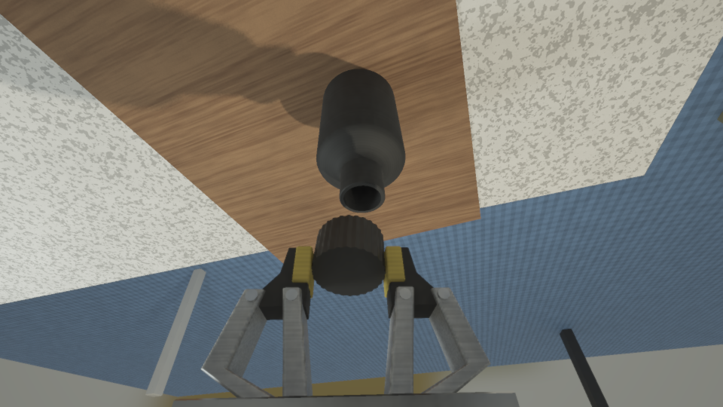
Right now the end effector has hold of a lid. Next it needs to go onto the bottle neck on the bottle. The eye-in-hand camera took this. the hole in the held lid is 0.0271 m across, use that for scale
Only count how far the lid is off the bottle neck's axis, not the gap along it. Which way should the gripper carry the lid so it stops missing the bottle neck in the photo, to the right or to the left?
It should carry it to the right.
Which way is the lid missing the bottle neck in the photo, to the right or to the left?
It's missing it to the left.
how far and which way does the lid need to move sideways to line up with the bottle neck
6.5 mm right
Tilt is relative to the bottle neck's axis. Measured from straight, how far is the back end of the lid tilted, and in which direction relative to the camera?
12°, toward the camera
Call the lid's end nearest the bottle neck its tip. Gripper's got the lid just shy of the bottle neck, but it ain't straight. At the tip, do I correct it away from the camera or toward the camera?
Toward
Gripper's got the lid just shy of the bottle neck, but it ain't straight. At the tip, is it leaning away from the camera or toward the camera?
Away
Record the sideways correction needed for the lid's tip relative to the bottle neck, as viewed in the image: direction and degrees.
Left, 2°
